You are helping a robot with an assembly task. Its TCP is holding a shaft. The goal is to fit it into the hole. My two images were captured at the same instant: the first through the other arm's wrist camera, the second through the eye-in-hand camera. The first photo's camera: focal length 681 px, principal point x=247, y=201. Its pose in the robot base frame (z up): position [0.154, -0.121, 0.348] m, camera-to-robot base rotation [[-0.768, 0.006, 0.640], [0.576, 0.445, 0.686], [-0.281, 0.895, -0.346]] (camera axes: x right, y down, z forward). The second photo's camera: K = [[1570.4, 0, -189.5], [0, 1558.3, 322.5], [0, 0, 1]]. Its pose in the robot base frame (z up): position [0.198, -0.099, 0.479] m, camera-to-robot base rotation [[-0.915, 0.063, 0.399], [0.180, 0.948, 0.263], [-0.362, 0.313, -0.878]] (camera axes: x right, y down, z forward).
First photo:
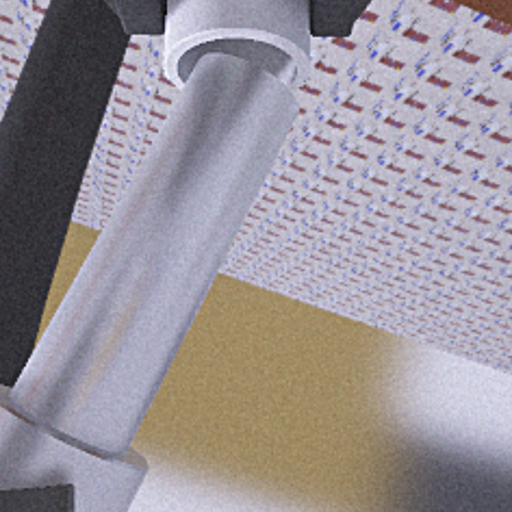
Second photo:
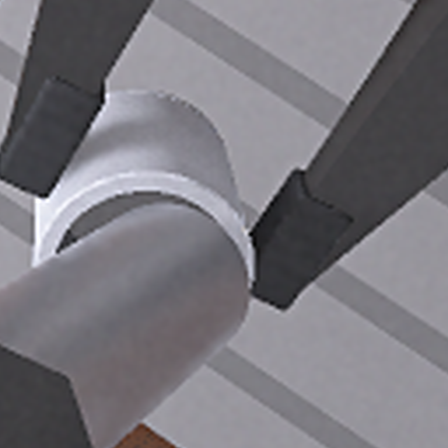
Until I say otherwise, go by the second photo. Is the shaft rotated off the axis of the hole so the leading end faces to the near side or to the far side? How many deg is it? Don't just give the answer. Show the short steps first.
Leading end at x=167, y=283
30 mm back along its center line: x=75, y=352
If it were straight, that would be at x=184, y=400
The difference has a component of 48.4 px to the near side
At about 7.76 px/mm, that's 48.4 / 7.76 = 6.2 mm
Its back end leans asin(6.2 / 30) = 12° that way, so its leading end points to the far side
Answer: 12° to the far side
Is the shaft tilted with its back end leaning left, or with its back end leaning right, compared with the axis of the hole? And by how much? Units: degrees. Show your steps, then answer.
Leading end at x=167, y=283
30 mm back along its center line: x=75, y=352
If it were straight, that would be at x=184, y=400
The difference has a component of 102.2 px left
At about 9.12 px/mm, that's 102.2 / 9.12 = 11.2 mm
Its back end leans asin(11.2 / 30) = 22° that way, so its leading end points right
Answer: 22° left
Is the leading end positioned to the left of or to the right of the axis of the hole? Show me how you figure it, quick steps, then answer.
Leading end at x=167, y=283, hole at x=142, y=272
Gap along the axis ≈ 4.6 mm
Pushed straight in, it lands at x=165, y=268
Its miss has a component of 23.2 px right
Scale that way ≈ 7.84 px/mm
Offset = 23.2 / 7.84 = 3.0 mm
Answer: right
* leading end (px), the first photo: x=248, y=88
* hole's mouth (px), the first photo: x=236, y=71
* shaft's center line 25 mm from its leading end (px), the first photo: x=187, y=202
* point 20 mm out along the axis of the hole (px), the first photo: x=234, y=167
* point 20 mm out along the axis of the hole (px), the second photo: x=150, y=344
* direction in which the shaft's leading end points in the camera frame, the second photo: [0.53, -0.28, 0.80]
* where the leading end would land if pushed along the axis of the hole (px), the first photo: x=248, y=66
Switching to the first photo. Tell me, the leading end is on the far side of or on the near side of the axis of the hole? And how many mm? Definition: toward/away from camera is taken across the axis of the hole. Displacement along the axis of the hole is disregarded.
1.9 mm to the near side
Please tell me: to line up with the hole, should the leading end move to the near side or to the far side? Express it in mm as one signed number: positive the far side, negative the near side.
1.9
